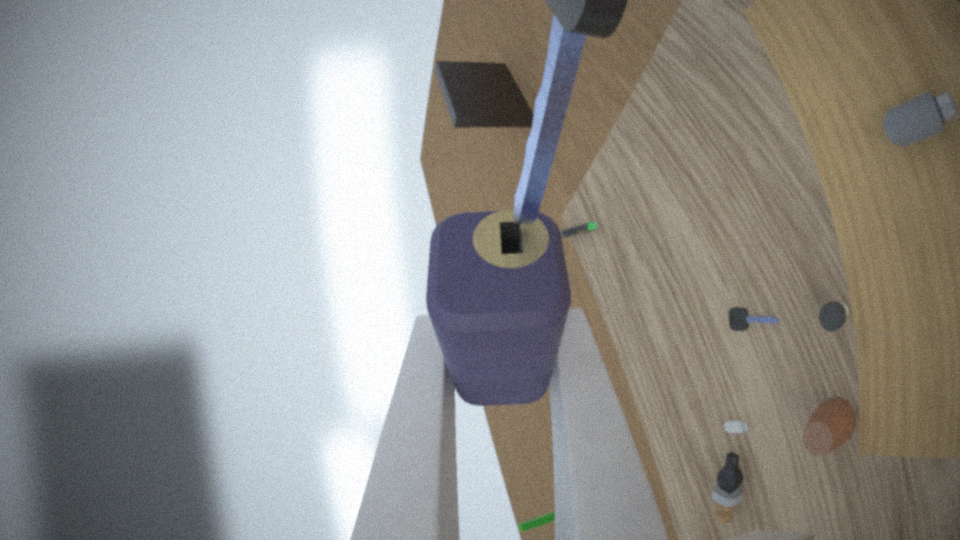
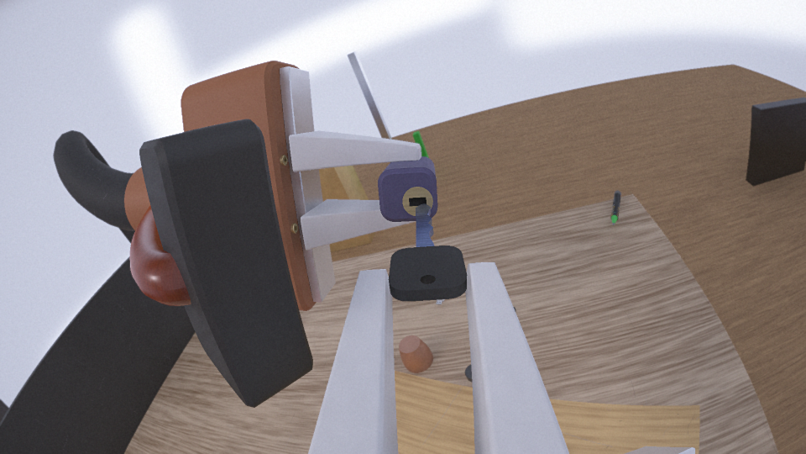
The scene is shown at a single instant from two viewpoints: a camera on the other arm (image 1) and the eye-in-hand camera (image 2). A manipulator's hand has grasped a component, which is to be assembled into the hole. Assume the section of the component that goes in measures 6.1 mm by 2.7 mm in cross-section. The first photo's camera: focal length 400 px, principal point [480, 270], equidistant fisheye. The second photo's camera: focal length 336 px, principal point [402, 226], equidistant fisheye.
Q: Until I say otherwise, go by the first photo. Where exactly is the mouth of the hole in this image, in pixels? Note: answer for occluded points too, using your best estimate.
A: [510, 237]
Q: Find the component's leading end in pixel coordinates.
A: [522, 219]
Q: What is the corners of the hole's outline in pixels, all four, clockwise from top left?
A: [499, 222], [519, 221], [523, 253], [501, 254]
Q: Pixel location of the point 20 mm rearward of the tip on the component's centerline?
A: [548, 111]
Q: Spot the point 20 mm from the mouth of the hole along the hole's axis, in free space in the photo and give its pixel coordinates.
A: [509, 132]
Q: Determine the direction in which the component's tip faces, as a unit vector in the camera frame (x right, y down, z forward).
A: [-0.10, 0.61, 0.79]
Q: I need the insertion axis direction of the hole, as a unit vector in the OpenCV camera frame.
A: [0.06, 0.58, 0.81]
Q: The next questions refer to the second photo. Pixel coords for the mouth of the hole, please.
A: [417, 201]
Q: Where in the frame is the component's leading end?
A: [423, 207]
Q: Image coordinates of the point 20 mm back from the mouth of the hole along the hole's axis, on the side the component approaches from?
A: [416, 216]
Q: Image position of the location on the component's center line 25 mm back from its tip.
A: [425, 238]
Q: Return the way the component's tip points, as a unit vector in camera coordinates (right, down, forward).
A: [0.03, -0.46, 0.89]
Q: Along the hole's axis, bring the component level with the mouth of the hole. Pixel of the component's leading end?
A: [423, 206]
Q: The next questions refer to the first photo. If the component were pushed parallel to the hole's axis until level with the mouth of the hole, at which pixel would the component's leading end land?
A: [521, 226]
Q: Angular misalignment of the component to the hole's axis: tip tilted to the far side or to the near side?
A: near side
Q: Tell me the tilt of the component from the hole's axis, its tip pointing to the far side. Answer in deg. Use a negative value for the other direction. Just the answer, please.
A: -2.4
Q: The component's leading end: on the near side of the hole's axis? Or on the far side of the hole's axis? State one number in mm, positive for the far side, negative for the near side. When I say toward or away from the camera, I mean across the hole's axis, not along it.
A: 2.4
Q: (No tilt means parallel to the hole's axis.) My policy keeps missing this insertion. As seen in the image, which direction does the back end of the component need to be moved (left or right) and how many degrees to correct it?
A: Left, 9.2 degrees
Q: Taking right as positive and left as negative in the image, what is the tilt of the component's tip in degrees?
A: -9.2°
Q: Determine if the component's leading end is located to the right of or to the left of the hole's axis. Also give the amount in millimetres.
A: 1.8 mm right
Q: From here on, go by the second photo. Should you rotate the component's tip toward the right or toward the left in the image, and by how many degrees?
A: Toward the right, 2.3°
